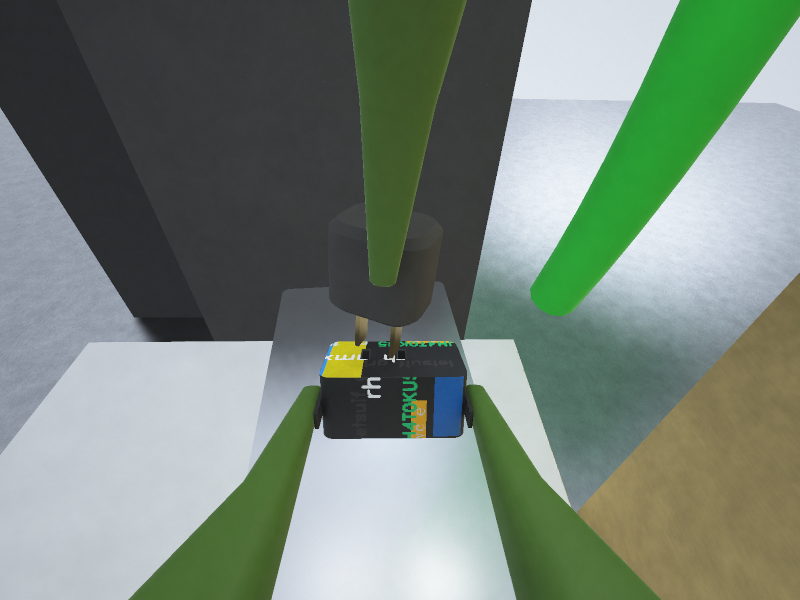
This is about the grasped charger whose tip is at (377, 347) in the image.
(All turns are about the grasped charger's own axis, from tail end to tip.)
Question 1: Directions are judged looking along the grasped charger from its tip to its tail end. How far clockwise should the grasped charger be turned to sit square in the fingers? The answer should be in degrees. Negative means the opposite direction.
23.1

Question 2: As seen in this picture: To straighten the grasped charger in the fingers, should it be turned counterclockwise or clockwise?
Counterclockwise

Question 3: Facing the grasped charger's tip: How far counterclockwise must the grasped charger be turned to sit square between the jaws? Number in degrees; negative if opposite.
-23.1

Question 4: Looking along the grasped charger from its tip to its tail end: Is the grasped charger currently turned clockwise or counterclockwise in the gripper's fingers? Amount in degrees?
Counterclockwise, 23.1°
